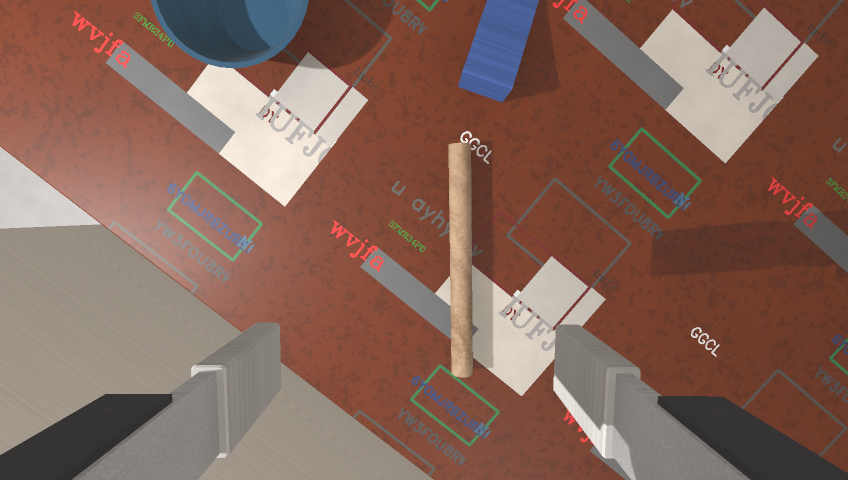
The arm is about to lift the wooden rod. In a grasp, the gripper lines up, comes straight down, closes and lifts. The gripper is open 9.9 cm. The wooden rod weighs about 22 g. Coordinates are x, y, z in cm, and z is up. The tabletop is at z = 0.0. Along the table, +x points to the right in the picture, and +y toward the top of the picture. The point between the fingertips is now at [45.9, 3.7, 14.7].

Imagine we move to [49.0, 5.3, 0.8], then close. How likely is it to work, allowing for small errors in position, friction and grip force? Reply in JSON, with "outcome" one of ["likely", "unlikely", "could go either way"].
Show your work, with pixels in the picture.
Open fingertips: [394, 260] and [525, 261]
Their height above the table: 0.8 cm
Way in: clear.
The fingers overlap it by 0.9 cm from their tips.
Width at the pads: 1.6 cm
Once gripped, the pads press on it about 5° from head-on.
Weight: about 22 g
Center of mass: [460, 261], 0.1 cm horizontally from the middle of where it's gripped
The pads can hold that.
Answer: {"outcome": "likely"}

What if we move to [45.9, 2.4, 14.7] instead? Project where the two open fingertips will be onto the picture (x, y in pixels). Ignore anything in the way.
[282, 390] and [553, 391]

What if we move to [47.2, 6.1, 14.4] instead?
[318, 288] and [588, 290]

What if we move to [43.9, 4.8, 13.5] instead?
[241, 318] and [493, 319]

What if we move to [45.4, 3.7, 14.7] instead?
[266, 356] and [539, 357]

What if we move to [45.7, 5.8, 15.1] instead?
[267, 302] and [554, 304]

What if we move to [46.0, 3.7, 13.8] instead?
[291, 347] and [546, 348]

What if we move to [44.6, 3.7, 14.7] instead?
[243, 356] and [517, 358]

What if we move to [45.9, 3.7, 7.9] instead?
[329, 306] and [508, 307]
